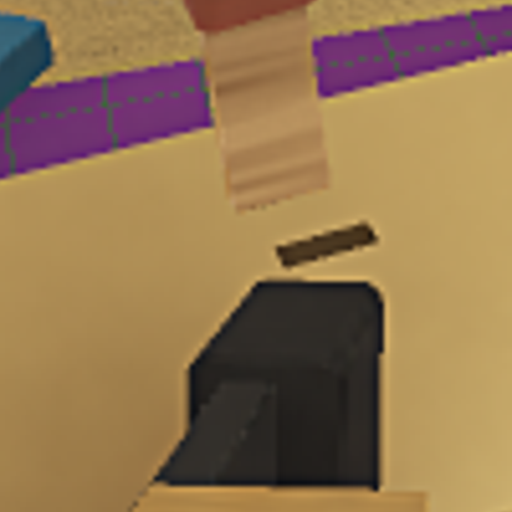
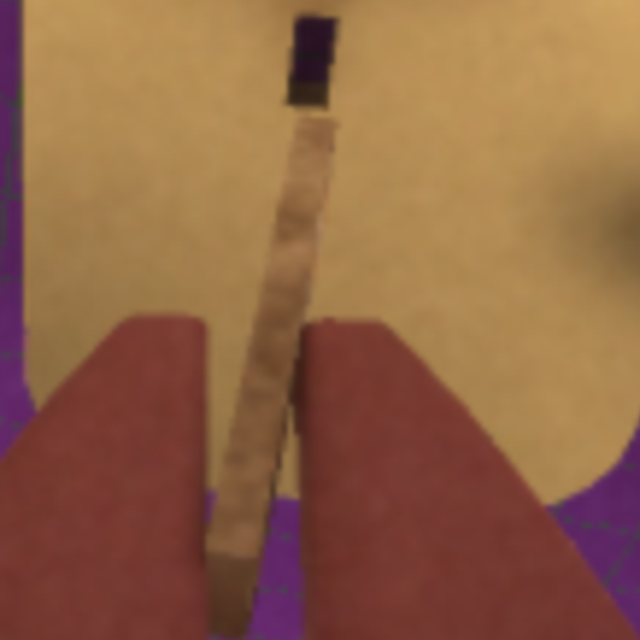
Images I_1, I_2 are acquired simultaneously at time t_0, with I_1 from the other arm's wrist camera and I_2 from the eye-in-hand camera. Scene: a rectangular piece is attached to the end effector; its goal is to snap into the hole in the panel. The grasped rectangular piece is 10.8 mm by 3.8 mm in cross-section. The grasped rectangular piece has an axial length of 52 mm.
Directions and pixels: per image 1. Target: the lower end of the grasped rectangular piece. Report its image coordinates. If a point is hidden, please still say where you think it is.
(279, 193)
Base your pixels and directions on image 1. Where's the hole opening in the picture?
(326, 245)
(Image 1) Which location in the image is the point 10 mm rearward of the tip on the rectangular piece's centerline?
(267, 114)
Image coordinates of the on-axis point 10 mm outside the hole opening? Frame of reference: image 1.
(318, 175)
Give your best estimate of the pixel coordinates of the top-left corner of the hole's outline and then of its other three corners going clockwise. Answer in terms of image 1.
(274, 247), (367, 221), (379, 242), (284, 269)
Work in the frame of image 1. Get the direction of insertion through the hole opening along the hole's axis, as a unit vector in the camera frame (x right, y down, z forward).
[0.01, 0.81, 0.59]
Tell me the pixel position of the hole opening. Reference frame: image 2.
(311, 63)
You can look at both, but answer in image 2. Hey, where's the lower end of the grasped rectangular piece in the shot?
(312, 160)
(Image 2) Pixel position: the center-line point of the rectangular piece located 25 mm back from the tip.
(278, 339)
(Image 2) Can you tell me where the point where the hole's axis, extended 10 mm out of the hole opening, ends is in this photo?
(309, 123)
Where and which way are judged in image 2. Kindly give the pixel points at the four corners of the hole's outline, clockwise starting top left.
(295, 13), (339, 18), (326, 110), (285, 106)
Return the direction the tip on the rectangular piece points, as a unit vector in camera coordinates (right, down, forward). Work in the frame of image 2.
[0.20, -0.65, 0.73]
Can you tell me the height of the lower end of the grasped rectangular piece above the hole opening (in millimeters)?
9.6
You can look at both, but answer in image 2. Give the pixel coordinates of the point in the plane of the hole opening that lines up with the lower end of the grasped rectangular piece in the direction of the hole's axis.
(314, 101)
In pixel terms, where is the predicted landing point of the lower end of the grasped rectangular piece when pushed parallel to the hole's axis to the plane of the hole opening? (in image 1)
(289, 260)
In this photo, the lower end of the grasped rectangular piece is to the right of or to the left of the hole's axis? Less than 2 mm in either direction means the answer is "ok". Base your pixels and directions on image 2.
ok
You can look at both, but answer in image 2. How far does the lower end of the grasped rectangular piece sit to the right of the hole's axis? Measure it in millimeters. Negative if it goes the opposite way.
0.4
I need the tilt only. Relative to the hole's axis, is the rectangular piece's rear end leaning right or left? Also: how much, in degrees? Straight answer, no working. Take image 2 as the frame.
5° left
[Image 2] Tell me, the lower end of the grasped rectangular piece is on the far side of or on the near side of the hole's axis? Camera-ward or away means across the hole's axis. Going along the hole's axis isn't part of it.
far side
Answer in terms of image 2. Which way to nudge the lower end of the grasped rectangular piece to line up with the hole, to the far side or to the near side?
near side
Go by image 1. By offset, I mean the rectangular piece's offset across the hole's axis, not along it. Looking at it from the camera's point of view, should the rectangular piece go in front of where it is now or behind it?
behind
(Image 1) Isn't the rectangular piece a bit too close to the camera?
Yes
